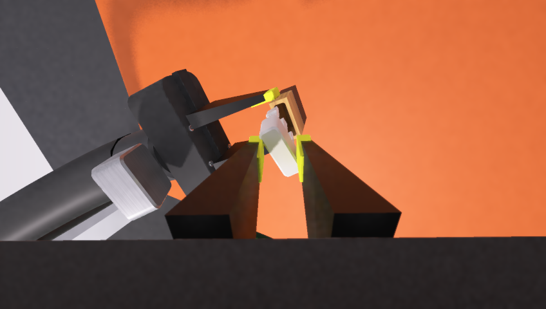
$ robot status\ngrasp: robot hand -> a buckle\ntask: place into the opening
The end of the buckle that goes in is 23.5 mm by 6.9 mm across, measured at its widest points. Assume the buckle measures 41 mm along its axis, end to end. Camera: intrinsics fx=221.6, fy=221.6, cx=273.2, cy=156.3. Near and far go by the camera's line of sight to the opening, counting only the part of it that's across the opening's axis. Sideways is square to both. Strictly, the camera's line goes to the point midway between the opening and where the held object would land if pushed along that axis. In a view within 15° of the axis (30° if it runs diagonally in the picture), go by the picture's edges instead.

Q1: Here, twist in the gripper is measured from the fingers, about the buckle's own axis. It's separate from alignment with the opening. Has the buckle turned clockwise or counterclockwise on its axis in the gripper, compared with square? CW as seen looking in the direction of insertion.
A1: Counterclockwise

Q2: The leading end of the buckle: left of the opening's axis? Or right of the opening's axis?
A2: Left

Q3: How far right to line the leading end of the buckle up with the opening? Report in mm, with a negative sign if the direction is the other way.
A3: 2.2

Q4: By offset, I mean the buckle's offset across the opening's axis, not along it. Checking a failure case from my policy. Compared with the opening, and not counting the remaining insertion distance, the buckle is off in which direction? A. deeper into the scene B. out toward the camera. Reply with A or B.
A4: B

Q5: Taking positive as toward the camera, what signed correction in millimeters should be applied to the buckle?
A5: -2.3 mm

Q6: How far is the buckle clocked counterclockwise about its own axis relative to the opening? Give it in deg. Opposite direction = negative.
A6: 7.6

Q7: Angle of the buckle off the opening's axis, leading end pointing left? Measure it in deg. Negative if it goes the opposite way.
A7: 10.6

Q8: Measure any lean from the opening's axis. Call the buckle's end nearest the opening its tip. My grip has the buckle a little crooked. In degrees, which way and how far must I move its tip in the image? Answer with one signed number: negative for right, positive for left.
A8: -10.6°

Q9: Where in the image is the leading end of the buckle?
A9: [280, 122]

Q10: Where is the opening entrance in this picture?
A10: [285, 120]

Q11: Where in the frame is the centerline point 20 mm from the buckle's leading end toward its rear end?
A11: [280, 135]

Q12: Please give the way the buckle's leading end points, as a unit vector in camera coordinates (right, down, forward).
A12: [0.02, -0.49, 0.87]

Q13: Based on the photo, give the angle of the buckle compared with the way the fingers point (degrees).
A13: 0.0

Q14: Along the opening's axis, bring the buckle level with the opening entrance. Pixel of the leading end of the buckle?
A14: [284, 116]

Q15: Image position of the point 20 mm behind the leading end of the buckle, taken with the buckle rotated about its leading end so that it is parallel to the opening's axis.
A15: [273, 134]
